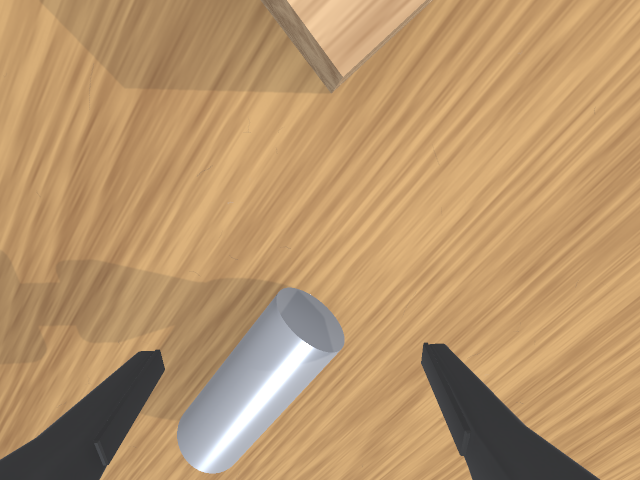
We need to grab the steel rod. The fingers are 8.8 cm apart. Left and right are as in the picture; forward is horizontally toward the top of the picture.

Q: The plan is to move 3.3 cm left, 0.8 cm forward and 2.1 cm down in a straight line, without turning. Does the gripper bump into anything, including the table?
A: No.
